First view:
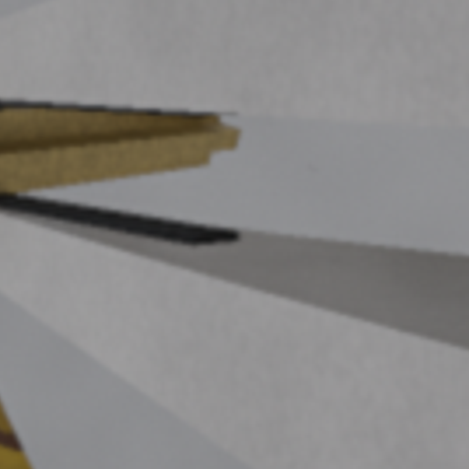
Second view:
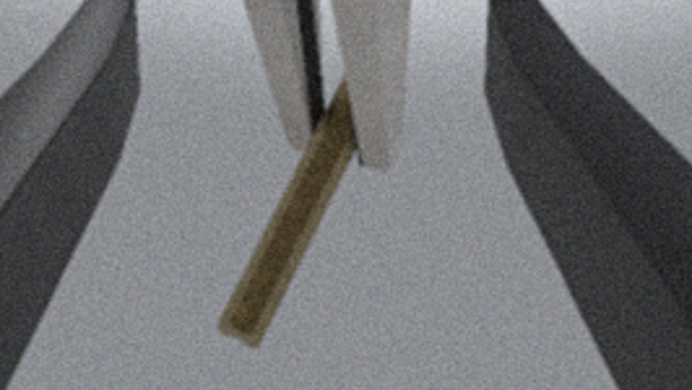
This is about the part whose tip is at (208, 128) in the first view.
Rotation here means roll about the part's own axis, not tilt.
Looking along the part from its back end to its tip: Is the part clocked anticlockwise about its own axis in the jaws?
no
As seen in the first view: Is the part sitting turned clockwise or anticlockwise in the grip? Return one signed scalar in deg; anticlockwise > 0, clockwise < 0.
-17
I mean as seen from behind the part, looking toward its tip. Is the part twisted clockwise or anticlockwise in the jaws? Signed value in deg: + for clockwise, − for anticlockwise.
17
